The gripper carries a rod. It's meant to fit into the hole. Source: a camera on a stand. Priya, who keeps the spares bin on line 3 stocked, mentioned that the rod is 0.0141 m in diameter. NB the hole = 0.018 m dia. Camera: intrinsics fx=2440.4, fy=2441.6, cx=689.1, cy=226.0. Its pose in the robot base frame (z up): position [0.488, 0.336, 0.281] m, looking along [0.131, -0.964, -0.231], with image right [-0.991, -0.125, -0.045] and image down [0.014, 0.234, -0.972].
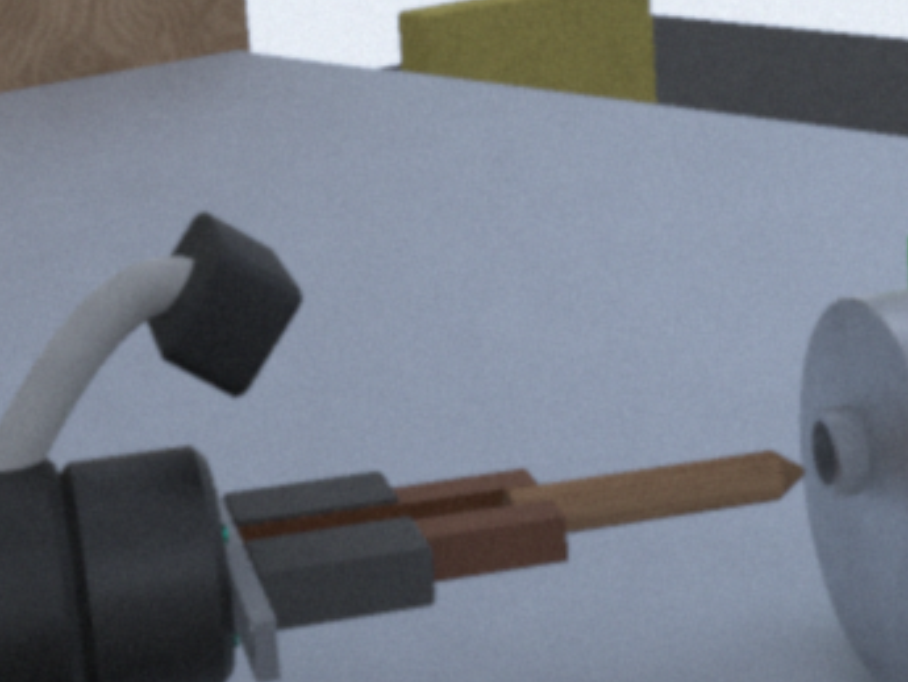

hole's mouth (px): [823, 453]
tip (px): [802, 471]
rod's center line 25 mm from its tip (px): [716, 484]
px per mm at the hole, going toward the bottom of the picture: 3.7
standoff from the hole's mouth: 2.2 mm
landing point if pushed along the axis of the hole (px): [810, 469]
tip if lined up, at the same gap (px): [816, 454]

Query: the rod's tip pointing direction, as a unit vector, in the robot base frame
[-0.90, -0.43, 0.00]

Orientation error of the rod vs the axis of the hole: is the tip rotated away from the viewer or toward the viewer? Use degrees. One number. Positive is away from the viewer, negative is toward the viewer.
0

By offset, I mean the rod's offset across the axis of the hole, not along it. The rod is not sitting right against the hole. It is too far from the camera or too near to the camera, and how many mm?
Too far from the camera, by 12.9 mm.

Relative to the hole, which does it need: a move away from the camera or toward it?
toward

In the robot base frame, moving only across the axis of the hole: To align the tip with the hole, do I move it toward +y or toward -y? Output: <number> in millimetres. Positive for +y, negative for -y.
9.7

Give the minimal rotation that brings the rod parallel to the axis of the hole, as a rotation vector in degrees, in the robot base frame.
[0, 0, 0]
